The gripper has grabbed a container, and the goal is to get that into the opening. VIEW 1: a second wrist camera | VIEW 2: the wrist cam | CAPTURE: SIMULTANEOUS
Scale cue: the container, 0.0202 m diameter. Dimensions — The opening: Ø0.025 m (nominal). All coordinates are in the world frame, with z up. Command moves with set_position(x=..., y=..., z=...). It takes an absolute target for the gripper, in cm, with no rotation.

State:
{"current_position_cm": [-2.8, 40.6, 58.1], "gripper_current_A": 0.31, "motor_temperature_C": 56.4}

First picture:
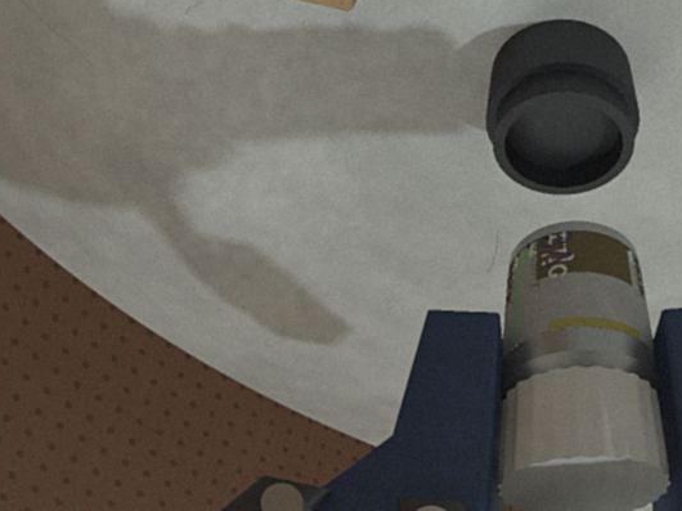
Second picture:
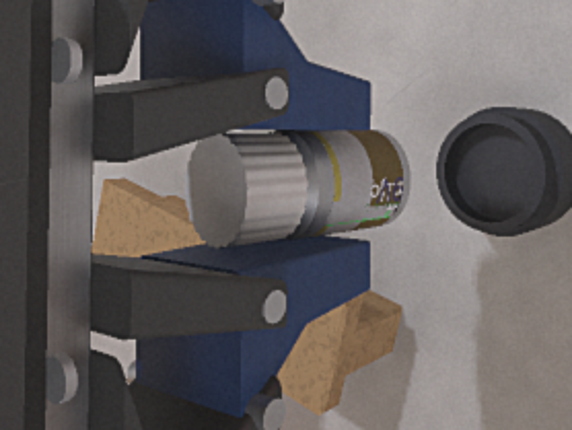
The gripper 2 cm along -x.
set_position(x=-4.8, y=40.6, z=58.1)
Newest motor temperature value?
56.4 C
